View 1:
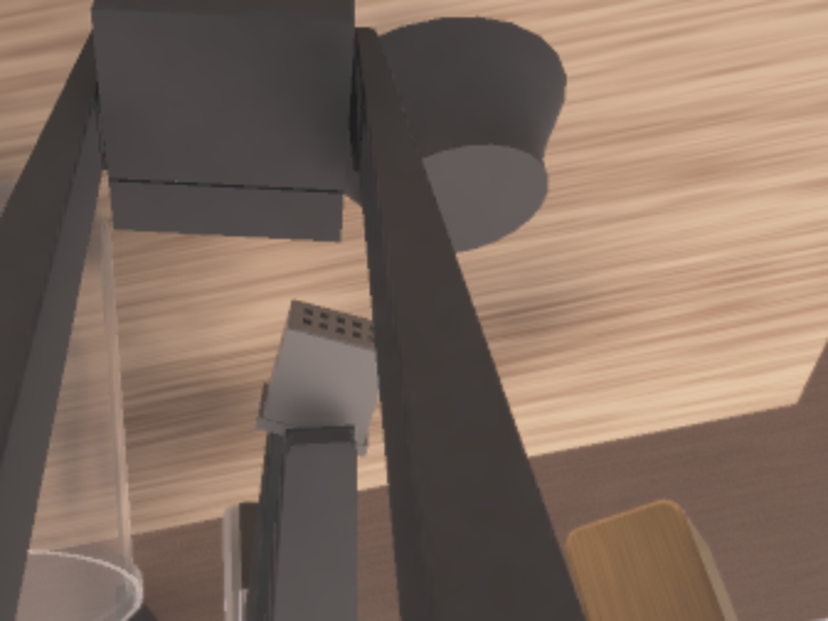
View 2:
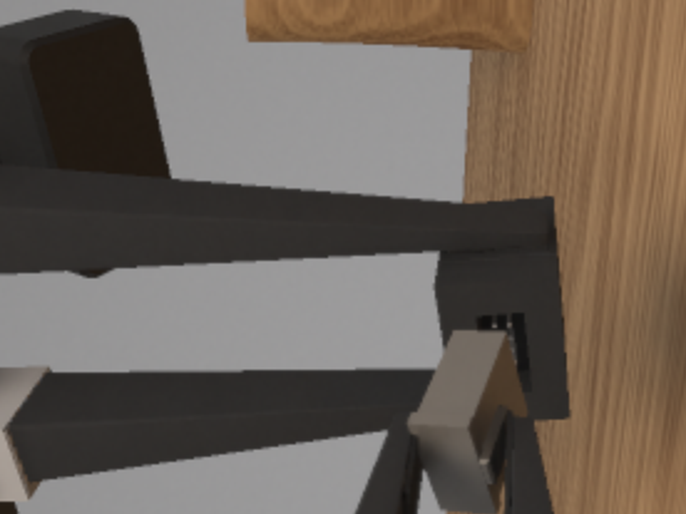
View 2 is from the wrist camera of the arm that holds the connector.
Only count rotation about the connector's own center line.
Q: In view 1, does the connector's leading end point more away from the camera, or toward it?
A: toward

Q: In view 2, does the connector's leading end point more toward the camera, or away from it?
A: away

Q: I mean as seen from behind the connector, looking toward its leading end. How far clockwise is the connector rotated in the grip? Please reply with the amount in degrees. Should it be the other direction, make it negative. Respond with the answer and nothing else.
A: -14

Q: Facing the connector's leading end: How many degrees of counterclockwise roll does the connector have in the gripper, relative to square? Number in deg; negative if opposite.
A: -14

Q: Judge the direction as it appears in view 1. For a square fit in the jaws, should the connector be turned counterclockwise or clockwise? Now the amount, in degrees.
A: 14° counterclockwise

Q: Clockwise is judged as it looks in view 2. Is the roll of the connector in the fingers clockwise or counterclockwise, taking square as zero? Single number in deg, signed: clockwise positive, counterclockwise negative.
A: -14
